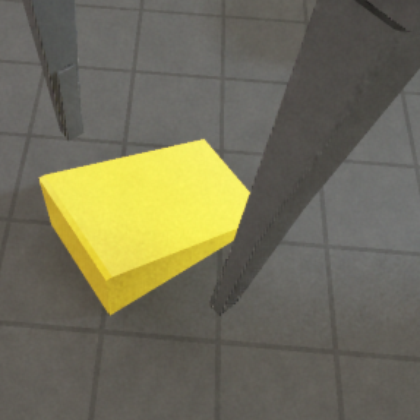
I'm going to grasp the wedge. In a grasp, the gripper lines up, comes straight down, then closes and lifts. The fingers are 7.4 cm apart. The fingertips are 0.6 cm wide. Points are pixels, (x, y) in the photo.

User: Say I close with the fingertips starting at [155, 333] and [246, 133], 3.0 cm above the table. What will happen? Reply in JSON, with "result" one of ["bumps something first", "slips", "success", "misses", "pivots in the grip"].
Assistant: {"result": "misses"}
